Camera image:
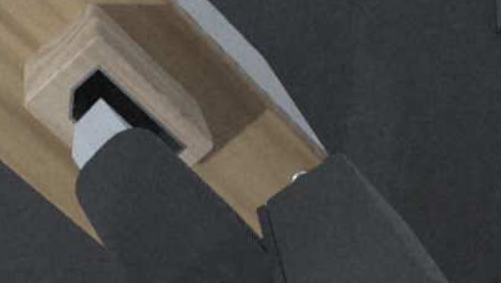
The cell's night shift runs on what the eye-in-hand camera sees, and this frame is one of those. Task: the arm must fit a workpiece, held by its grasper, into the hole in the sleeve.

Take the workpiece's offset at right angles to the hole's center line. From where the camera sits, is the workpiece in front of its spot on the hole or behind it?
in front
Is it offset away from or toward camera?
Toward
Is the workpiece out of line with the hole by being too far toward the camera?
Yes
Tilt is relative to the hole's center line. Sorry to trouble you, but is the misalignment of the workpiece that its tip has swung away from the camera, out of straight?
Yes
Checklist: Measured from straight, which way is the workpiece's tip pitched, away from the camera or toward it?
The tip is pitched 2° away from the camera.
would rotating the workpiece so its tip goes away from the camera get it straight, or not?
no
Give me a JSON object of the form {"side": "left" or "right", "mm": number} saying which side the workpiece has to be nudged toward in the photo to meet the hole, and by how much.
{"side": "right", "mm": 1}
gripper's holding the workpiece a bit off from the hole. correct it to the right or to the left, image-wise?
to the right
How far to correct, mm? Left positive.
-1 mm
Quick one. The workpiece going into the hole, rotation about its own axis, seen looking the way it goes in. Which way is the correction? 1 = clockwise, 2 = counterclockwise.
2
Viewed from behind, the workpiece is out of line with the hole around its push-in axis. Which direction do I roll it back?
Counterclockwise
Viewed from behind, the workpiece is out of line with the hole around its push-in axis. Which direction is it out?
Clockwise
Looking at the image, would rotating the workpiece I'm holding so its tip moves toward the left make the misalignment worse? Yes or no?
Yes
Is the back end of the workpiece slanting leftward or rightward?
It slants rightward.
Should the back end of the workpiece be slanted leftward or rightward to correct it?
It should be slanted leftward.
